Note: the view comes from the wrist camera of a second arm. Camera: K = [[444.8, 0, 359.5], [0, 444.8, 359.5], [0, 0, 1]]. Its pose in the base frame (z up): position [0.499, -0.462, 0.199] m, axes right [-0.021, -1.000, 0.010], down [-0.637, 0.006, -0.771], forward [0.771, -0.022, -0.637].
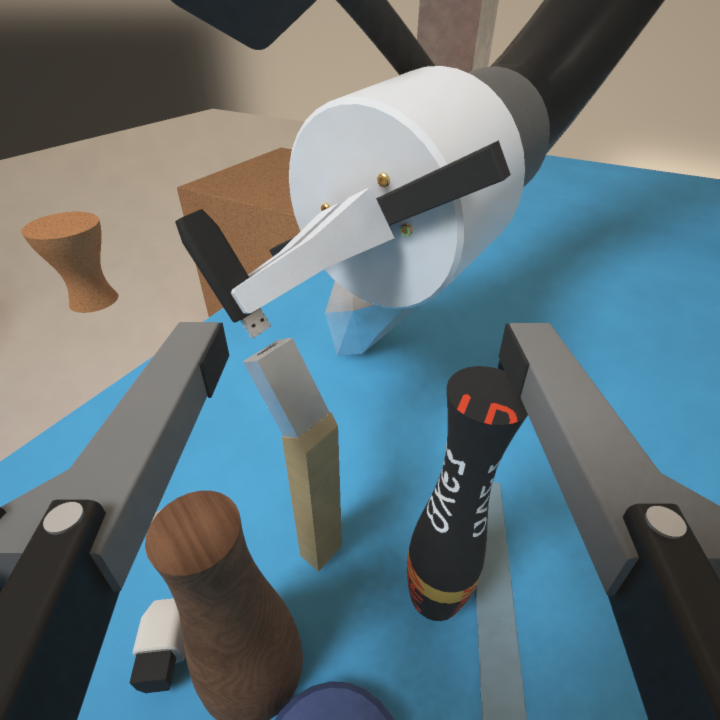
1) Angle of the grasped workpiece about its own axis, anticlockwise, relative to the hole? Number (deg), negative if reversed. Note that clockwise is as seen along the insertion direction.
0
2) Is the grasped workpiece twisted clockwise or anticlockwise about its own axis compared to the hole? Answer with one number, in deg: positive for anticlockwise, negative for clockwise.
0
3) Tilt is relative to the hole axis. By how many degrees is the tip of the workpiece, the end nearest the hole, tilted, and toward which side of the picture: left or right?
4° to the right
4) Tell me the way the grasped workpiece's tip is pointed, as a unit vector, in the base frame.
[-0.32, -0.47, -0.83]
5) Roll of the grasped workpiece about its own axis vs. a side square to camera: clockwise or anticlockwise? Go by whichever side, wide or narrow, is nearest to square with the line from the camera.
anticlockwise
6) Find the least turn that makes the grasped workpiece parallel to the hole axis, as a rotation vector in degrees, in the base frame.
[4, 1, -2]
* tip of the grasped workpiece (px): [261, 332]
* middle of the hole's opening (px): [267, 349]
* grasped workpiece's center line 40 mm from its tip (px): [189, 216]
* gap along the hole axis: 5.6 mm
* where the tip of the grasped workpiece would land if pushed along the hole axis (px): [269, 347]
